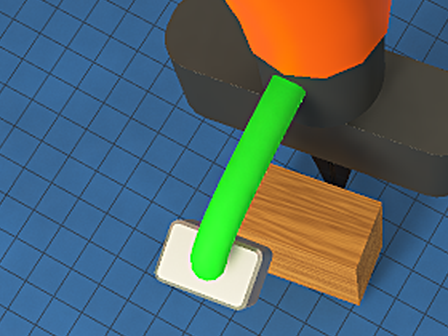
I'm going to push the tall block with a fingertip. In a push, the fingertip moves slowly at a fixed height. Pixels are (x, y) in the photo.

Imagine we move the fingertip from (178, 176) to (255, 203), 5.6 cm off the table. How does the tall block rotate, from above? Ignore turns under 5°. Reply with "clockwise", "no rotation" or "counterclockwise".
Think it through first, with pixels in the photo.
In the photo, it goes mostly right.
The center of mass is at (307, 234). Projected to the push's height, it's at (305, 222).
The push's line passes through the center of mass.
Pushing right, through the center of mass, slides it with almost no turn.
Answer: no rotation
